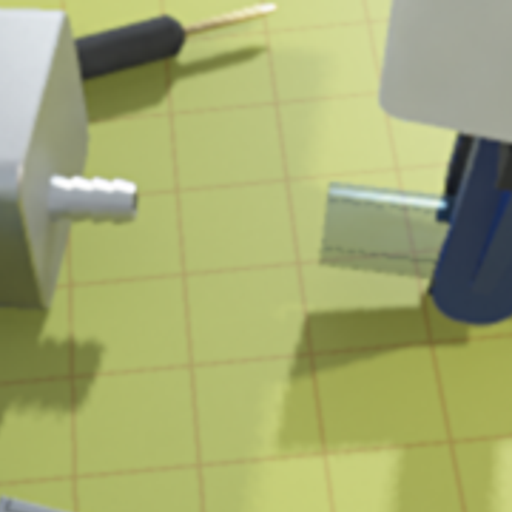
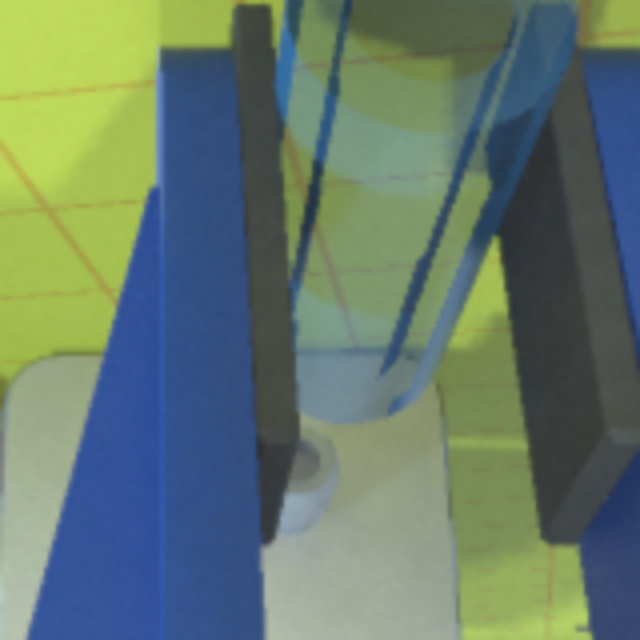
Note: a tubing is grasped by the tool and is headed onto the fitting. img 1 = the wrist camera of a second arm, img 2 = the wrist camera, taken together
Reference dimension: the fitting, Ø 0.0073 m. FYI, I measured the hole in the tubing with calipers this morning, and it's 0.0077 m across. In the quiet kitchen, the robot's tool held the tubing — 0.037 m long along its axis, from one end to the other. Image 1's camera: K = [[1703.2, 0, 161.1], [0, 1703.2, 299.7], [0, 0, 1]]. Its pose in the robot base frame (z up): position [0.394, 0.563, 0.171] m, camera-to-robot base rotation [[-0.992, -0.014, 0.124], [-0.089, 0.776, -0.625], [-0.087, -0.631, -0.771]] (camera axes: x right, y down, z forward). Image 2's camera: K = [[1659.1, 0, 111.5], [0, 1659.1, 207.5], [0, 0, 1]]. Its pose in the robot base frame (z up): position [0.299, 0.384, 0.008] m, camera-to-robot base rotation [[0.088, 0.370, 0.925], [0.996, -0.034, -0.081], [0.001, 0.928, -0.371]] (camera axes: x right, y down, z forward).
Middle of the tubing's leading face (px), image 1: [324, 223]
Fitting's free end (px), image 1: [135, 203]
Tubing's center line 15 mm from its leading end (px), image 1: [422, 235]
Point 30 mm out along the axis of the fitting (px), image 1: [328, 213]
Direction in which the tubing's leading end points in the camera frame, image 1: [-0.99, -0.13, 0.10]
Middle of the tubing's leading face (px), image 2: [343, 330]
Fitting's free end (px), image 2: [298, 459]
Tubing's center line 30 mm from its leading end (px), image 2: [409, 86]
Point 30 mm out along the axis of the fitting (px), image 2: [334, 350]
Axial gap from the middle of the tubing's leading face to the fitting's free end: 29.3 mm
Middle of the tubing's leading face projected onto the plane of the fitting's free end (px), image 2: [306, 440]
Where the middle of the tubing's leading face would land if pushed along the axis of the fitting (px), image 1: [135, 213]
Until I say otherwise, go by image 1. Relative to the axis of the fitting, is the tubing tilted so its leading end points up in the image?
Yes
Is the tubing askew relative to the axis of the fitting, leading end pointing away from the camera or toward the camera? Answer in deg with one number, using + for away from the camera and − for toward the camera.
-3.6
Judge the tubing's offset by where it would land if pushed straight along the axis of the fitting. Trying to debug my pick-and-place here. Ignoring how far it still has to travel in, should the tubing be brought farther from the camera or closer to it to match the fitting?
Closer
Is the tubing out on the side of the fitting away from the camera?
Yes
